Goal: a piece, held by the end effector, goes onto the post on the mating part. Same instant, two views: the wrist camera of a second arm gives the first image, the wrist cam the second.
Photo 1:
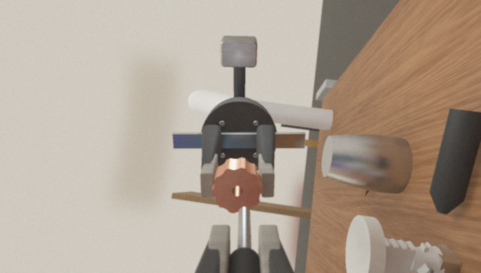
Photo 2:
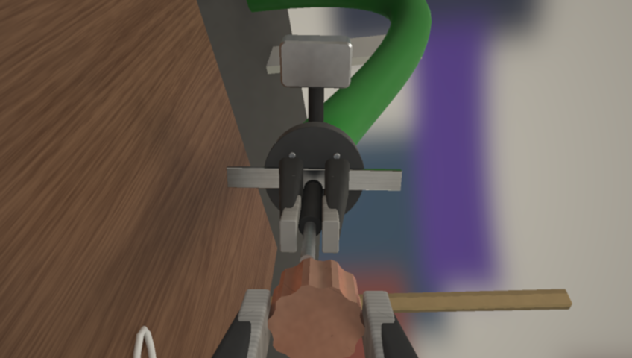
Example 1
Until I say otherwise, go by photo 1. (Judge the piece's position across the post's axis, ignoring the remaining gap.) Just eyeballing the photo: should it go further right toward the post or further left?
It should go further right.
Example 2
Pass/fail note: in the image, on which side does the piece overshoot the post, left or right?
Left
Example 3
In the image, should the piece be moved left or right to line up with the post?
Right
